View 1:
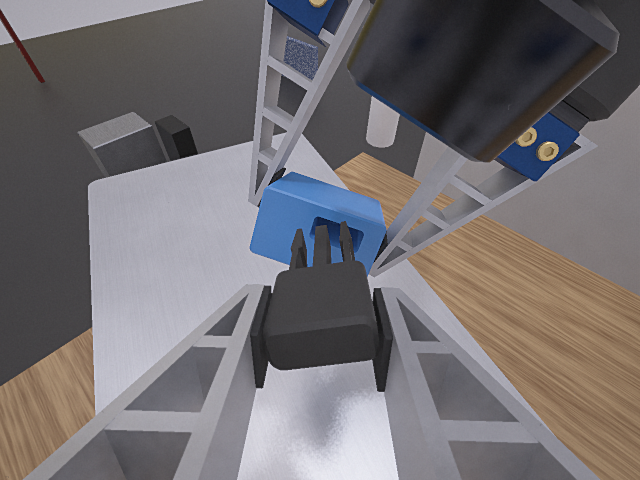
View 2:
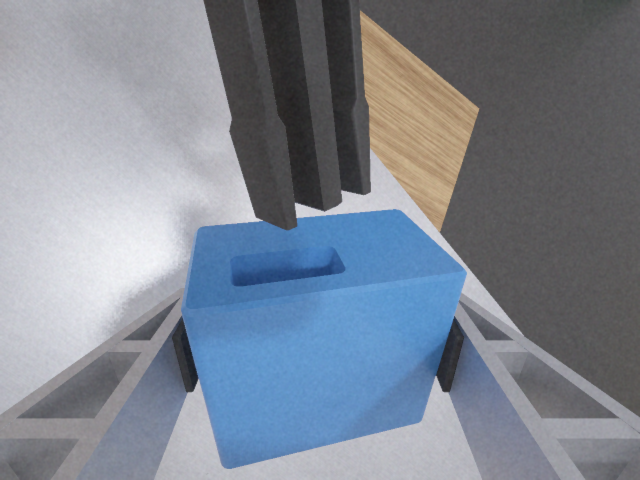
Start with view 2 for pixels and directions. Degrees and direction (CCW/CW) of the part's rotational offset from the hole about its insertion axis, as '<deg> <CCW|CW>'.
28 CCW

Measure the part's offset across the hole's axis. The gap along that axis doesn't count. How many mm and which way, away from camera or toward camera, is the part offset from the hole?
1 mm toward the camera.

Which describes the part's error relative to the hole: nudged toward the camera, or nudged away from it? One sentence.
It's nudged toward the camera.

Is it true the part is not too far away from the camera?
Yes

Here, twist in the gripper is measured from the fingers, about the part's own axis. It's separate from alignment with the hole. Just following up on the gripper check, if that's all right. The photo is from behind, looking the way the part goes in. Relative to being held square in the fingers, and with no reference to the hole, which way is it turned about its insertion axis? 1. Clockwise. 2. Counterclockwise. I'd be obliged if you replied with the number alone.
2

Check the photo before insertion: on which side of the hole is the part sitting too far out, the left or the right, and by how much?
The right, 4 mm

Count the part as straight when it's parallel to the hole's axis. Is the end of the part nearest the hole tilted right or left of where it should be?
right

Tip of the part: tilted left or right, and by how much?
Right by 8°

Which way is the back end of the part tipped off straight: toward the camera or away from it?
The back end is tipped away from the camera.

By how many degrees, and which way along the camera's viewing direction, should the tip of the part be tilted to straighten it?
4° away from the camera
